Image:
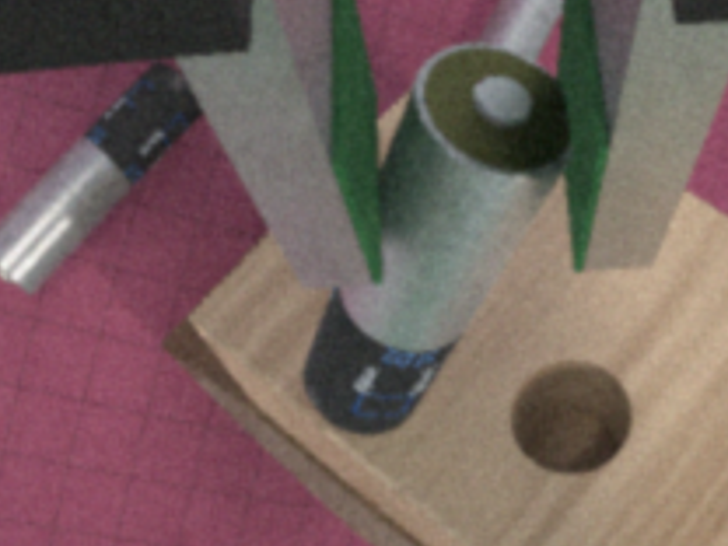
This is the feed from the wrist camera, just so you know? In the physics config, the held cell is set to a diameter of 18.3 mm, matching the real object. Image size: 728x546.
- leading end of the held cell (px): (361, 380)
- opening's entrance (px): (571, 416)
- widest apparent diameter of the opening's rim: 122 px
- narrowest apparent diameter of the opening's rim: 114 px
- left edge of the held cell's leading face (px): (303, 384)
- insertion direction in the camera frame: [0.08, 0.51, 0.86]
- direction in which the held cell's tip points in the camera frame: [-0.31, 0.58, 0.76]
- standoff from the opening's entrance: 13.5 mm
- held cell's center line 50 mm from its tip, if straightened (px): (284, 220)
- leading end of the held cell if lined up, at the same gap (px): (571, 387)
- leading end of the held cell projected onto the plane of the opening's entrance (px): (376, 410)
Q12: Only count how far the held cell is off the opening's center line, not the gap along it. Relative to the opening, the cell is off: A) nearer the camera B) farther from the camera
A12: B
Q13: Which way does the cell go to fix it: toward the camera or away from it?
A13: Toward the camera, 9.1 mm.
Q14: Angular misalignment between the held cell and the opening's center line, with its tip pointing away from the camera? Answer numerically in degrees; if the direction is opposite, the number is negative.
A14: -1.2
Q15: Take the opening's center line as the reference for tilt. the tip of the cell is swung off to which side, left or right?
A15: left
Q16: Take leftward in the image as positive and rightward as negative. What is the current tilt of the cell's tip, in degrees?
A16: 23.1°
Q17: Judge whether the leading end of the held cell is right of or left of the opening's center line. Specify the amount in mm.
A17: left, 30.2 mm
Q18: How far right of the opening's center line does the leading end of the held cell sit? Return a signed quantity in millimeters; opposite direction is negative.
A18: -30.2
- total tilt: 23.1°
